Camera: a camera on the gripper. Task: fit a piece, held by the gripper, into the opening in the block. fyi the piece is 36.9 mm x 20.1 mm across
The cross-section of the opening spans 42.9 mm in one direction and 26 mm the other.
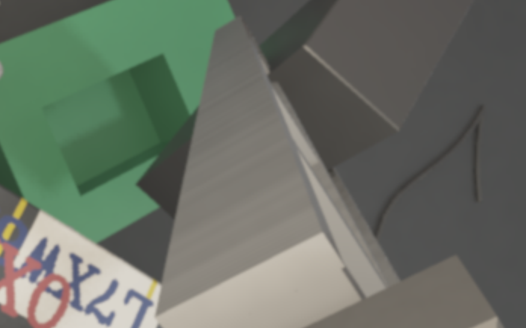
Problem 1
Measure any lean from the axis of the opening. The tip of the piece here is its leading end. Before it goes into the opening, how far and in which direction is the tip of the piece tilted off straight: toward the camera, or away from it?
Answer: 3° away from the camera

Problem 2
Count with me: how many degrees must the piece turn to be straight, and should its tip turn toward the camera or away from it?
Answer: 3 degrees, toward the camera.

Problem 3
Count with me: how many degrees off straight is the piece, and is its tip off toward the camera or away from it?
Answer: 3 degrees, away from the camera.

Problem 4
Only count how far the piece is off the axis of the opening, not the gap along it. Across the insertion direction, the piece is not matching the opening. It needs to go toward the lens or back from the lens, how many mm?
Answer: Toward the lens, 2.8 mm.

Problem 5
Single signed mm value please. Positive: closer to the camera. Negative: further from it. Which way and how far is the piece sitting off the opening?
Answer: -2.8

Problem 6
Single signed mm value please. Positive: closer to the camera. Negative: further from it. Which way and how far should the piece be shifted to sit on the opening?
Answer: 2.8

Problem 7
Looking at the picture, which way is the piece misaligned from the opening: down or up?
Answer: Down

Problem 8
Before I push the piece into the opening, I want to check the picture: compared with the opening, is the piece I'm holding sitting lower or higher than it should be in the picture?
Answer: lower

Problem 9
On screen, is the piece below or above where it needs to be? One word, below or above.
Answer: below

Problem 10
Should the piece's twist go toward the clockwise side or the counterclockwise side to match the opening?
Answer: clockwise

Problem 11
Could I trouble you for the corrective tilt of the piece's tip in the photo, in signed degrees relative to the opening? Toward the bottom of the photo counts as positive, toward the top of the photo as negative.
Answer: -15°

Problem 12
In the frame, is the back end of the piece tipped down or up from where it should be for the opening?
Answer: up
